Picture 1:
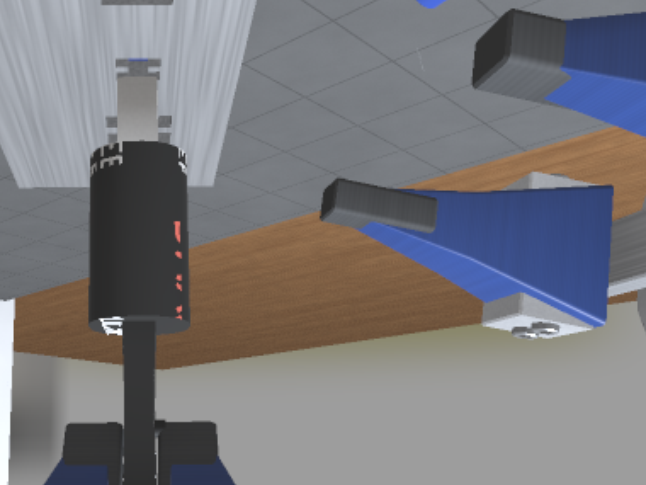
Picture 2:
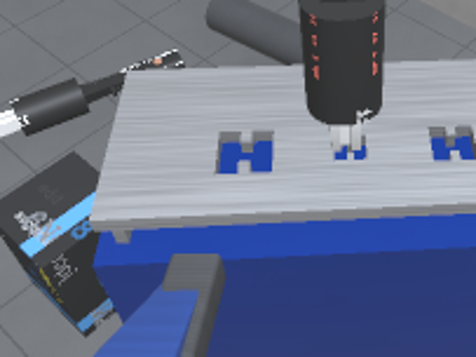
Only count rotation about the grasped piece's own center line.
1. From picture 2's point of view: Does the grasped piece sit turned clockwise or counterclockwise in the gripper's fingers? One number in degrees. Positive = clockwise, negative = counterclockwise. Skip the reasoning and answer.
0
